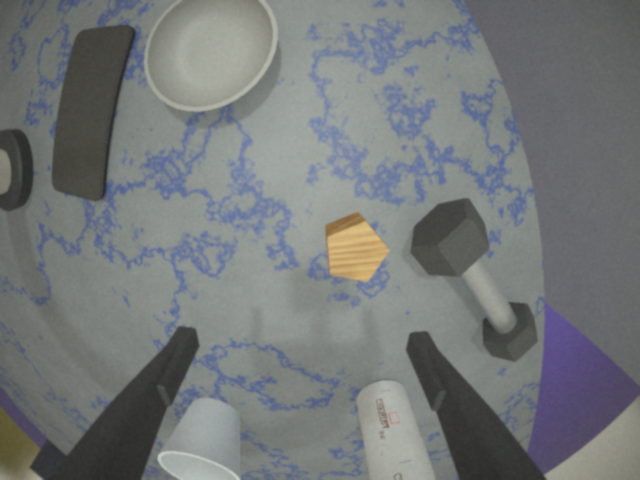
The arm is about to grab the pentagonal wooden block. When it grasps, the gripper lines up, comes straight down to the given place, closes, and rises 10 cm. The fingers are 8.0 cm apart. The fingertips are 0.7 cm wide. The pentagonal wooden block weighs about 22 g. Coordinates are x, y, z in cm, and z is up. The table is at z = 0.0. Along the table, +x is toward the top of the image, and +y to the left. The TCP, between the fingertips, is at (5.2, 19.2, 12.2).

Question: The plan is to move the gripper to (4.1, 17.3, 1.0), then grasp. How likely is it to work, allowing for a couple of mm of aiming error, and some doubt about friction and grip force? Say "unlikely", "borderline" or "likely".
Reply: borderline

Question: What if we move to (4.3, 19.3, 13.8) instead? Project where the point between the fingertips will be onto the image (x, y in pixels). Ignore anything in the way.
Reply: (298, 393)

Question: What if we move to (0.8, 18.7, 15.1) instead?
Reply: (318, 470)

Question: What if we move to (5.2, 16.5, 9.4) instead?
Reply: (361, 304)

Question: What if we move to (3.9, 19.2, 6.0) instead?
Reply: (305, 294)
